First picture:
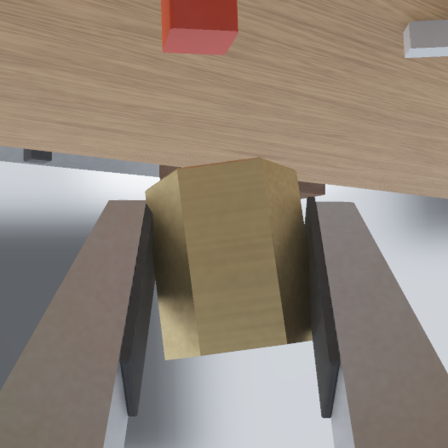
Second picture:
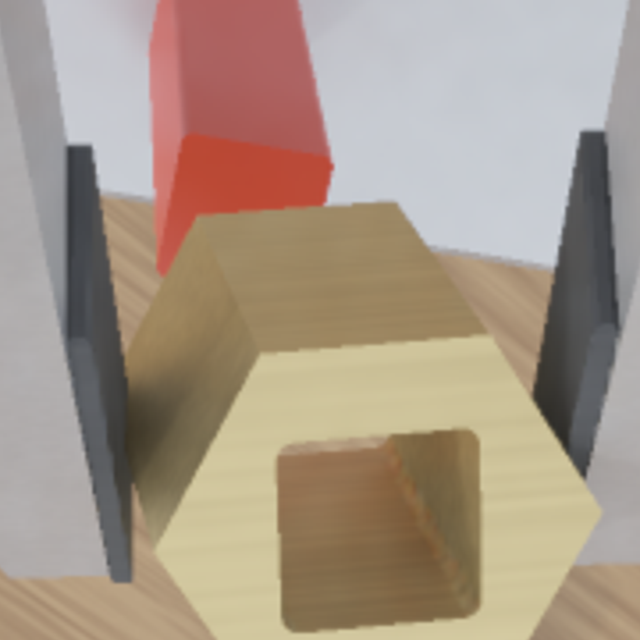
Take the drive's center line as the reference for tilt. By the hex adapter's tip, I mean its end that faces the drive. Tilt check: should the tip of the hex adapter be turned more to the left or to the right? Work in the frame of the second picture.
right
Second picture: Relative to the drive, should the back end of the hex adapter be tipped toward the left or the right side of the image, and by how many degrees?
Toward the left side, 6 degrees
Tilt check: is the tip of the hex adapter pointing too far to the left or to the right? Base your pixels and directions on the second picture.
left
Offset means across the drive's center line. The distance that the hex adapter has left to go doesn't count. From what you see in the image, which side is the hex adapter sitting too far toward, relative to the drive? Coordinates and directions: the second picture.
The right
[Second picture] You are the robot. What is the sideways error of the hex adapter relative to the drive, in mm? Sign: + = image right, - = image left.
+2 mm
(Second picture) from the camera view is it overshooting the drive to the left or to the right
to the right
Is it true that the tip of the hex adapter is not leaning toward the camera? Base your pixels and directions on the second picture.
Yes
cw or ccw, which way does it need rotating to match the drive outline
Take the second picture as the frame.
cw
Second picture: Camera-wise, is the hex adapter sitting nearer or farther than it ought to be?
farther
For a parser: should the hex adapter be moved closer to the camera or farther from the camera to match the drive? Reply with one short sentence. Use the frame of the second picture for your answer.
It should be moved closer to the camera.
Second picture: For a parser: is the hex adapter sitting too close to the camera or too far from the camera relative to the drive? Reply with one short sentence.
It is too far from the camera.
